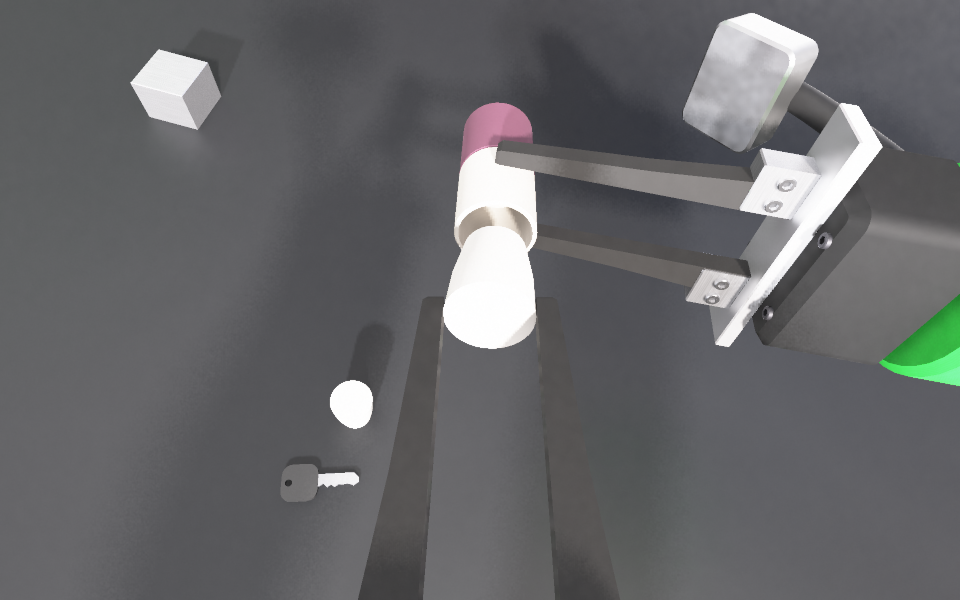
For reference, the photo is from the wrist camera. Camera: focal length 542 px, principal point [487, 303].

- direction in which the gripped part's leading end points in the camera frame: [0.06, -0.68, 0.73]
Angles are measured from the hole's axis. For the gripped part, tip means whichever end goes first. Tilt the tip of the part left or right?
Left
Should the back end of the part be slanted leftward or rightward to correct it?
It should be slanted rightward.
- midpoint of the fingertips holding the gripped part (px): [489, 303]
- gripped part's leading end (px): [494, 251]
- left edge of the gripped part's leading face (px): [463, 250]
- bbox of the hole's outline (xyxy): [458, 205, 532, 260]
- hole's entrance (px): [495, 234]
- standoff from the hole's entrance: 13.0 mm
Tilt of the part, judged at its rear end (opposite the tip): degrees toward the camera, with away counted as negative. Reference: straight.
6°
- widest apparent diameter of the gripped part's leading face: 63 px
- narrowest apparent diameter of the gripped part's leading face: 49 px
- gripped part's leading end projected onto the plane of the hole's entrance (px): [495, 222]
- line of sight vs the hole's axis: 42°
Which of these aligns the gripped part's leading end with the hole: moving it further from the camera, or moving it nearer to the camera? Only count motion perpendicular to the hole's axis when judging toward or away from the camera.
further
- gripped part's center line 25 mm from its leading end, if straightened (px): [493, 317]
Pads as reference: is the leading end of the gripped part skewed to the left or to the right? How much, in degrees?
right, 3°
